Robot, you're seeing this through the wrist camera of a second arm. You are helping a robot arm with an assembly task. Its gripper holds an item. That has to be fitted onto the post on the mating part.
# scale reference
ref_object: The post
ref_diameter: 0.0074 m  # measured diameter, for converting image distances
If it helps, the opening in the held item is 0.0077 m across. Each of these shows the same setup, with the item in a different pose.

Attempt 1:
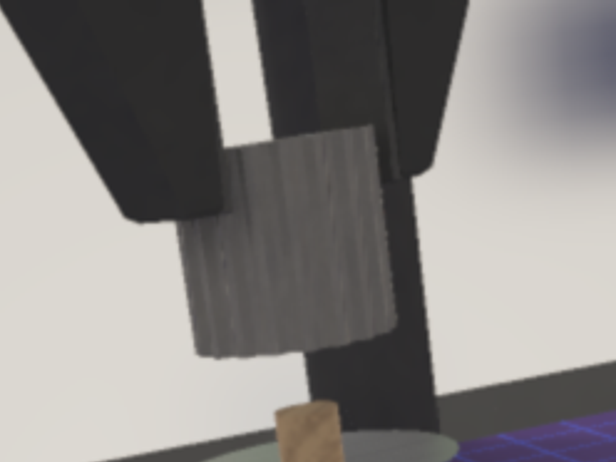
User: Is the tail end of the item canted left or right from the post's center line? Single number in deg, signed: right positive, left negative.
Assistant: 0
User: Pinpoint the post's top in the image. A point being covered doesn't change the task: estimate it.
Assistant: [305, 408]
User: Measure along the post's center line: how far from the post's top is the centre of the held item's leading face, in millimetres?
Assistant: 8.1 mm

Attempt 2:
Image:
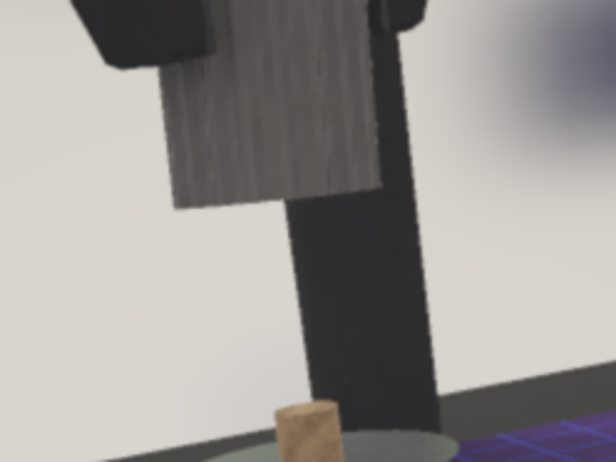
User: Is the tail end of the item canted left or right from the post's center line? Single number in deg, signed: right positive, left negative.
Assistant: 2
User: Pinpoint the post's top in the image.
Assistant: [305, 408]
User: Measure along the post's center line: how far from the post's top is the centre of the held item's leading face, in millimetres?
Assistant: 23.9 mm

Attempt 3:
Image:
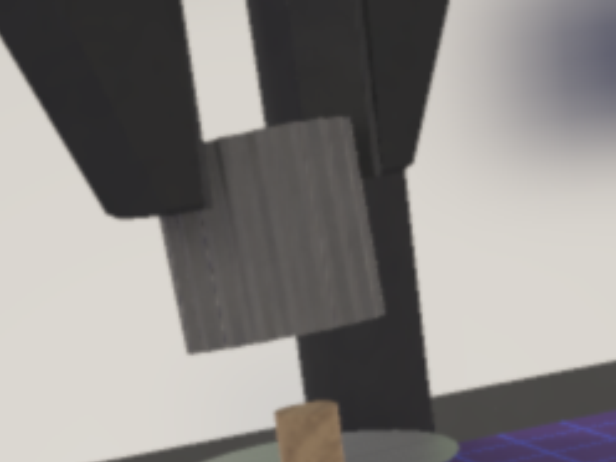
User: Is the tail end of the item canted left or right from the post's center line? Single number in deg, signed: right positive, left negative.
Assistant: -3
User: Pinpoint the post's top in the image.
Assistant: [305, 408]
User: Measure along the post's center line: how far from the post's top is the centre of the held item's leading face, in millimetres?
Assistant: 8.7 mm

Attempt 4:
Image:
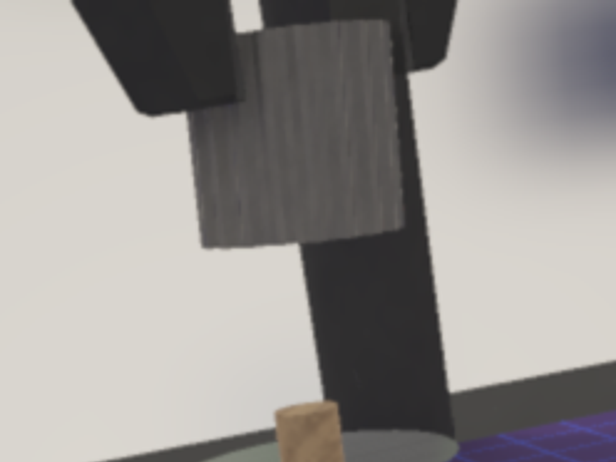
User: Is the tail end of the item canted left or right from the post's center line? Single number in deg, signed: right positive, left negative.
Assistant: 2
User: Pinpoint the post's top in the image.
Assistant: [305, 408]
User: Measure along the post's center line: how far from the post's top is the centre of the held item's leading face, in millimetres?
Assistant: 19.2 mm

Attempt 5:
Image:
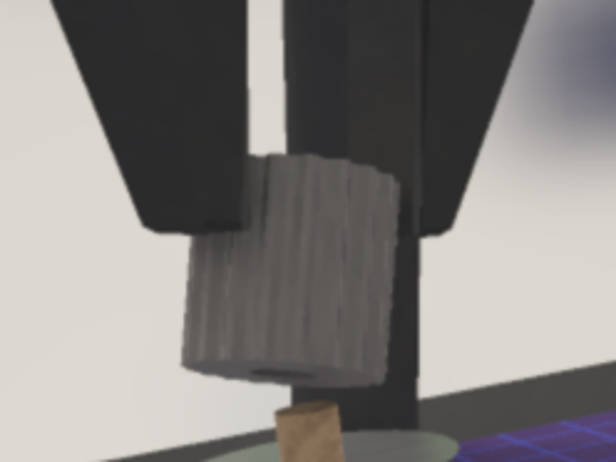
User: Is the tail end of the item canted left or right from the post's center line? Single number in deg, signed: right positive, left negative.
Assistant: 12
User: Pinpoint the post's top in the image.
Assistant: [305, 408]
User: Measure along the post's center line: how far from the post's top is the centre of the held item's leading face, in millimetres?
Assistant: 4.8 mm

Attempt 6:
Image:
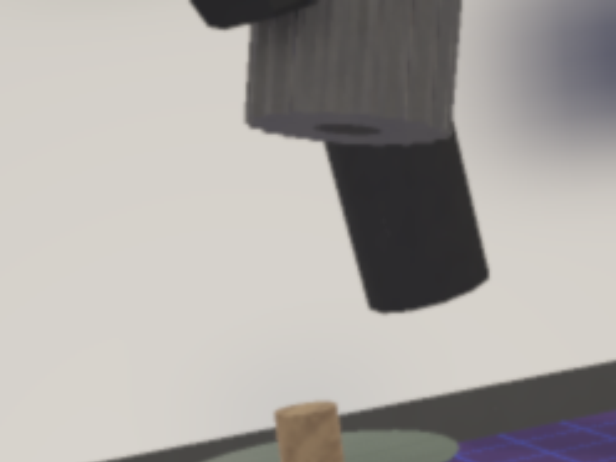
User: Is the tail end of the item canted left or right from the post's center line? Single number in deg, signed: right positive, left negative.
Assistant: 12
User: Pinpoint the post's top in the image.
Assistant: [305, 408]
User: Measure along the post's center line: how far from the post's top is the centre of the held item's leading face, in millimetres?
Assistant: 30.1 mm

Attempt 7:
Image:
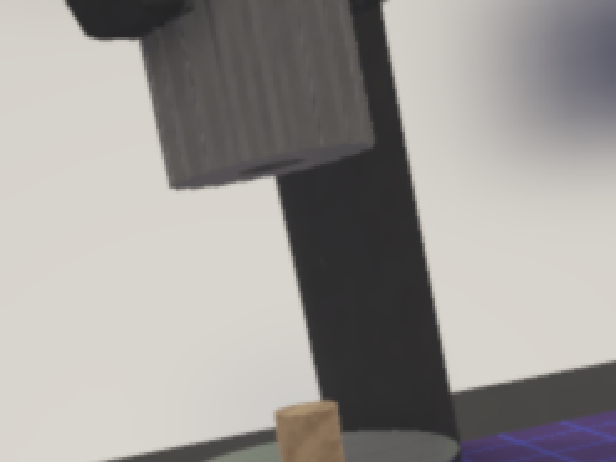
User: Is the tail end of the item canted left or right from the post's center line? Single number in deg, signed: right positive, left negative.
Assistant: -3
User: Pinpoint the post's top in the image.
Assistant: [305, 408]
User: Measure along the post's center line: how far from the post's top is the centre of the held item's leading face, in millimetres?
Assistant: 27.4 mm
